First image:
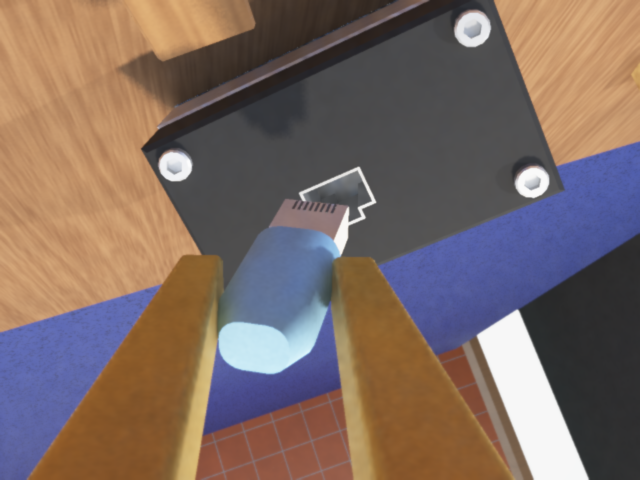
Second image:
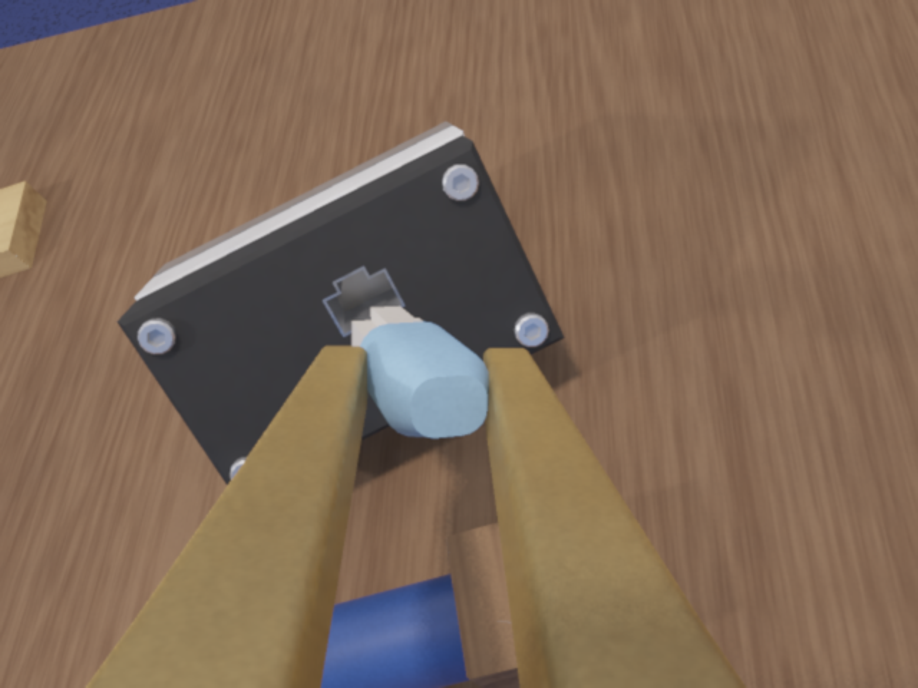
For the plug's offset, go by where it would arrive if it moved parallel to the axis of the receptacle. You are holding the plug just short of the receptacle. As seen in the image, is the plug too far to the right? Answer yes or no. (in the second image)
Yes

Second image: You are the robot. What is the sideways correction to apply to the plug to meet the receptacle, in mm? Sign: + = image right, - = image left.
-3.2 mm

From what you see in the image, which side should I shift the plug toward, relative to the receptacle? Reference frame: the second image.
The left

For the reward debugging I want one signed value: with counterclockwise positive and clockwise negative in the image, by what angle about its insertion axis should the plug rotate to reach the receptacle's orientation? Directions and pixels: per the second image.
27°

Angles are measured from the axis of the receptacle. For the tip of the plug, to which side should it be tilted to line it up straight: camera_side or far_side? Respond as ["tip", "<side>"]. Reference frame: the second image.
["tip", "camera_side"]

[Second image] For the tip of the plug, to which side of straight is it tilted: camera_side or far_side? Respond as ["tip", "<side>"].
["tip", "far_side"]

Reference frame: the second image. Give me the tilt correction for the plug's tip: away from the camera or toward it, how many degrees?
Toward the camera, 4°

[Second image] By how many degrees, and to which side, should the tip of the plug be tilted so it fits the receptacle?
9° to the right

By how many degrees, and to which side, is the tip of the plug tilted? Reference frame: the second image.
9° to the left

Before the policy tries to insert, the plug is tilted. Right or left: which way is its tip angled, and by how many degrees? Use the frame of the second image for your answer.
Left, 9 degrees

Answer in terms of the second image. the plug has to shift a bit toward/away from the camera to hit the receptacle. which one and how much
toward, 2.1 mm

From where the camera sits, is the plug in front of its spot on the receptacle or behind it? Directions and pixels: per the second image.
behind
